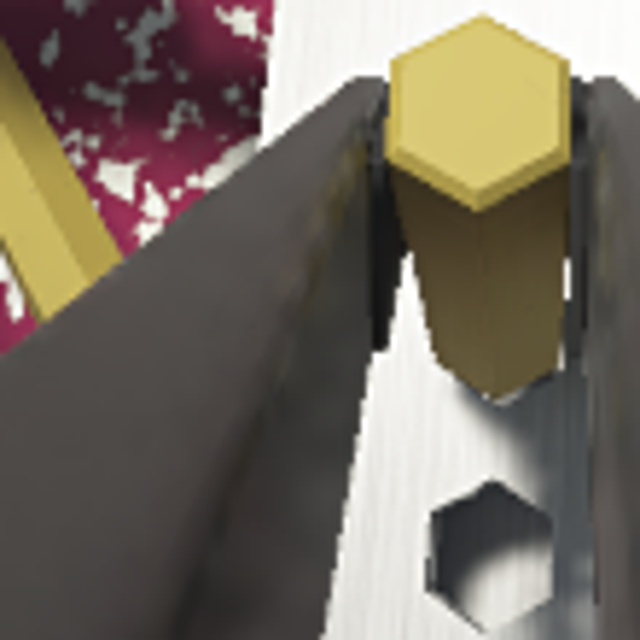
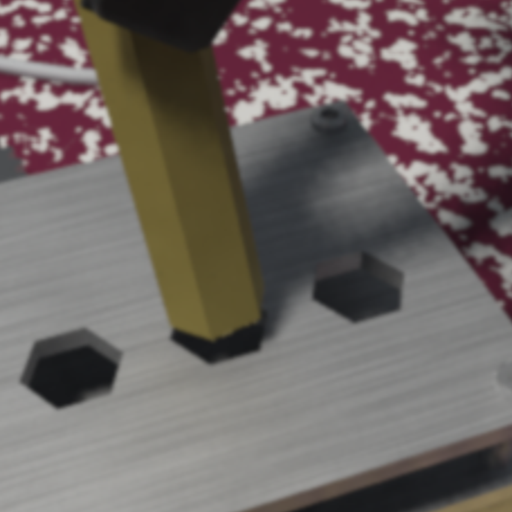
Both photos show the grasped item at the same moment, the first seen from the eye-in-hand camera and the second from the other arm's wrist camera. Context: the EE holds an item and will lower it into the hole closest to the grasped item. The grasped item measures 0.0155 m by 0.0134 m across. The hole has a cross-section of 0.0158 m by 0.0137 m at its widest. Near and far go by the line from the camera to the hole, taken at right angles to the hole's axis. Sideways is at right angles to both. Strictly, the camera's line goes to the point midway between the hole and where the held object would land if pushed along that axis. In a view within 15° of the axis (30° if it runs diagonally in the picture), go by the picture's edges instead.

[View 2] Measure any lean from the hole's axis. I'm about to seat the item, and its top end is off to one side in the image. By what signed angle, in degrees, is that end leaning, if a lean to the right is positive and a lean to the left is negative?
-11°
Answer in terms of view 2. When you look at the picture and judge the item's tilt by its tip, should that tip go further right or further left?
The tip should go further left.
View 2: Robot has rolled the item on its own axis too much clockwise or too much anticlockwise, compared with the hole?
anticlockwise
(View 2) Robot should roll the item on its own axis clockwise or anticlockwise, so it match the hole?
clockwise
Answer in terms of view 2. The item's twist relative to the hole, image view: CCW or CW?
CCW
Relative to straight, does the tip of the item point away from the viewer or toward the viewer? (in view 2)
toward
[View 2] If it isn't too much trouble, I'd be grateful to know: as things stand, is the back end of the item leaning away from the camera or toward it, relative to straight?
Away
